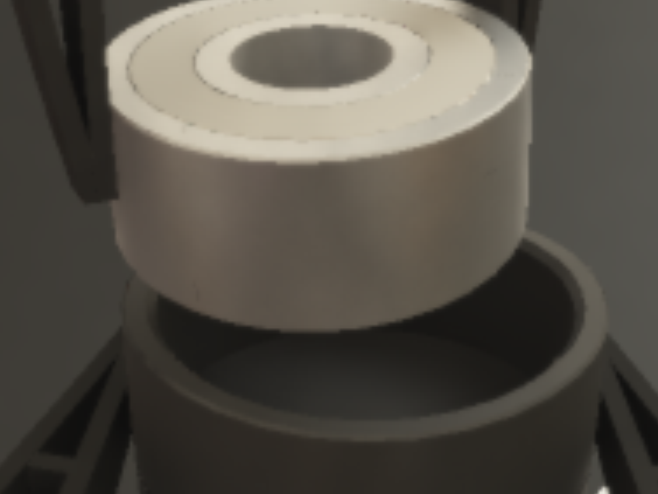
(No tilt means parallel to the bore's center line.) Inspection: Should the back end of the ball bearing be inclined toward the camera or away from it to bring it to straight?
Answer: The back end should be inclined 7° away from the camera.
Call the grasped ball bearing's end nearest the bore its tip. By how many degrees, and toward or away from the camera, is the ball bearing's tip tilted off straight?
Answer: 7 degrees, away from the camera.
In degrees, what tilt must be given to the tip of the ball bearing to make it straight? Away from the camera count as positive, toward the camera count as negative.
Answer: -7°
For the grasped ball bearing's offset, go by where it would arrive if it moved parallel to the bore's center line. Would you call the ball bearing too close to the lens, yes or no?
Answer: No
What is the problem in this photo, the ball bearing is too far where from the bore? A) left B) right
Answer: A
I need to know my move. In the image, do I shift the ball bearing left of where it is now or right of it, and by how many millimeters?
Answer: Right of it, 4.9 mm
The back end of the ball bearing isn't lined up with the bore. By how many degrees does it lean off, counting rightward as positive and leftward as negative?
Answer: -3°
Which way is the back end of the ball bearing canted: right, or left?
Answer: It's canted left.
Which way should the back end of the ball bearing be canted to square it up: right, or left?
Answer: It should be canted right.
